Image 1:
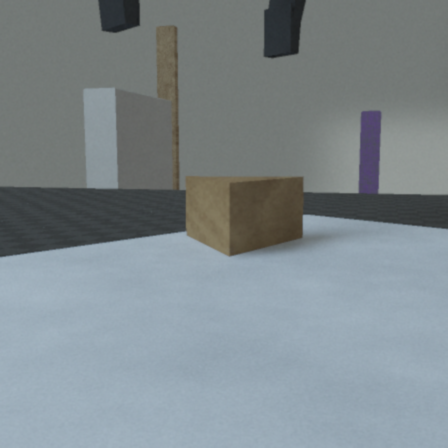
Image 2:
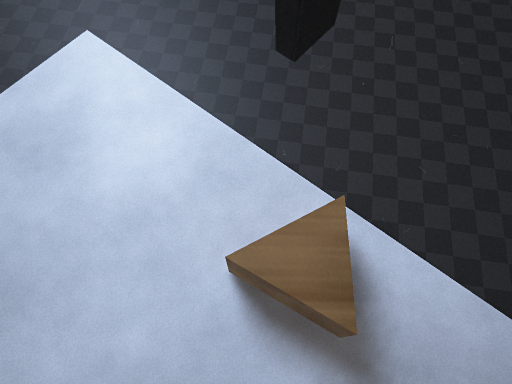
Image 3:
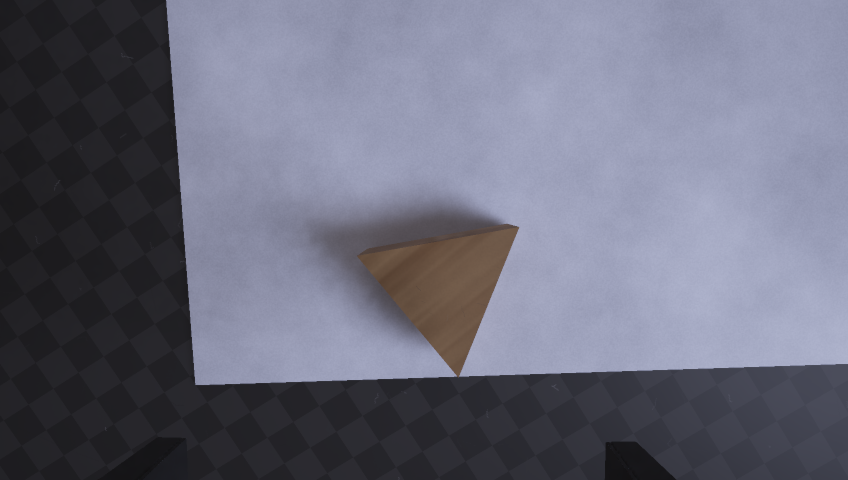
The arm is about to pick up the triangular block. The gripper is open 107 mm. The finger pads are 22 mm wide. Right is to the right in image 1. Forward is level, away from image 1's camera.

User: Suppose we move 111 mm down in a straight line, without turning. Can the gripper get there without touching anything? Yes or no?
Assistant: No
